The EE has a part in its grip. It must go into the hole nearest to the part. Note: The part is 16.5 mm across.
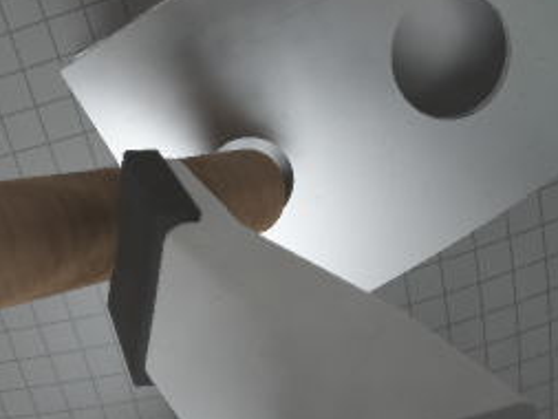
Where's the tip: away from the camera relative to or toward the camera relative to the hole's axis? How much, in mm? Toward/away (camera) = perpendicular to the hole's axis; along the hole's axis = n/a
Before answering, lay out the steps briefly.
Tip at [248, 192], hole at [248, 182]
Gap along the axis ≈ 7.6 mm
Pushed straight in, it lands at [247, 179]
Its miss has a component of 3.3 px toward the camera
Scale that way ≈ 4.8 px/mm
Offset = 3.3 / 4.8 = 0.7 mm
=> Toward, 0.7 mm
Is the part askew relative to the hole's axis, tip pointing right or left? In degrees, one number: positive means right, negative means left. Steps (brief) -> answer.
Tip at [248, 192]
50 mm back along its center line: [60, 232]
If it were straight, that would be at [251, 323]
The difference has a component of 193.8 px left
At about 7.5 px/mm, that's 193.8 / 7.5 = 25.8 mm
Its rear end leans asin(25.8 / 50) = 31° that way, so its tip points right
=> 31
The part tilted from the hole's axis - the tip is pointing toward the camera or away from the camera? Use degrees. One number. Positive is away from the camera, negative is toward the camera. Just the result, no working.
14
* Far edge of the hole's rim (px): [250, 225]
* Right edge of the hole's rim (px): [294, 178]
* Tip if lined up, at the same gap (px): [249, 195]
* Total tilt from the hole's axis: 34°
